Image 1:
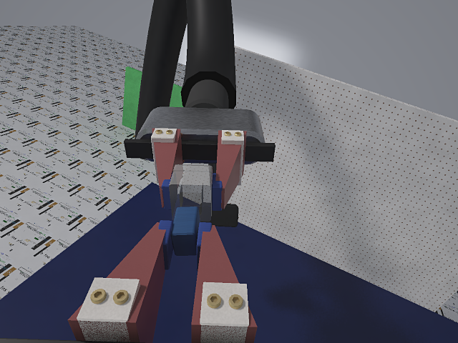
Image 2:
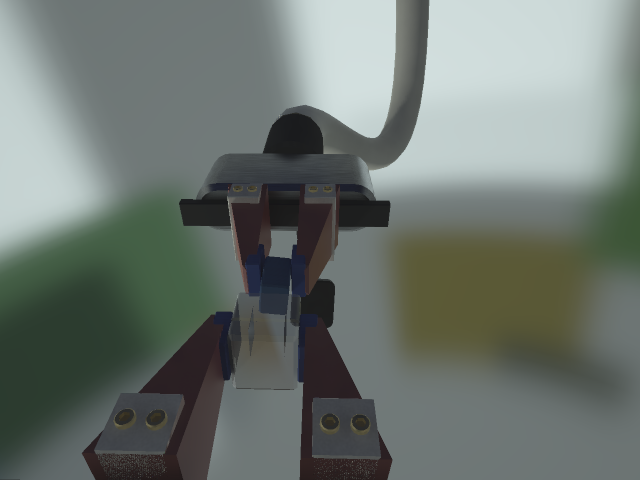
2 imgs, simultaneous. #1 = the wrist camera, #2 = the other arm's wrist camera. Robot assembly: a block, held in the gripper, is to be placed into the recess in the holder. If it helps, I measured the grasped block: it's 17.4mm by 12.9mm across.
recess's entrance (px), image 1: [190, 203]
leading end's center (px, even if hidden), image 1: [189, 217]
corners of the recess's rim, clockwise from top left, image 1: [178, 192], [201, 192], [202, 215], [180, 214]
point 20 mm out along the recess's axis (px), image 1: [187, 226]
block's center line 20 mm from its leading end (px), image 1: [184, 242]
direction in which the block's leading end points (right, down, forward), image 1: [0.00, -0.56, 0.83]
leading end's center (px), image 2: [273, 301]
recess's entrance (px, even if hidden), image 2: [270, 320]
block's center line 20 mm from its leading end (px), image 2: [277, 273]
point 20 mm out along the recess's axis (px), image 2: [274, 289]
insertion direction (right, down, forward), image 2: [0.00, 0.55, -0.83]
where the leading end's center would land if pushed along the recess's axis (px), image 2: [270, 321]
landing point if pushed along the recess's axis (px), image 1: [191, 203]
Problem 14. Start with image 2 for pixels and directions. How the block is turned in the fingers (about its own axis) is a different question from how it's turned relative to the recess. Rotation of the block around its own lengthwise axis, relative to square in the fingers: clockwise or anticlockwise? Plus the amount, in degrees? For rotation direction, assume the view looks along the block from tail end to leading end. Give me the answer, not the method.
anticlockwise, 7°
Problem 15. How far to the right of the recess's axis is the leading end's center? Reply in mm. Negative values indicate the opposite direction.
0
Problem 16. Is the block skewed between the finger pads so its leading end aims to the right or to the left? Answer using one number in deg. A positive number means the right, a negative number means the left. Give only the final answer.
0
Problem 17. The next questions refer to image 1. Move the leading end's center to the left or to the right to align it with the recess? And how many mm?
0 mm
